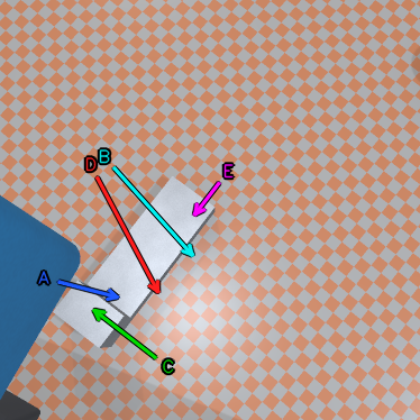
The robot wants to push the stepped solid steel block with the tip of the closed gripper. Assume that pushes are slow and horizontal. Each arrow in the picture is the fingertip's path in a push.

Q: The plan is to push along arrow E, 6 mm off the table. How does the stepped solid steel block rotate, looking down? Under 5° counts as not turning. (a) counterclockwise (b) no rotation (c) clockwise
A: b
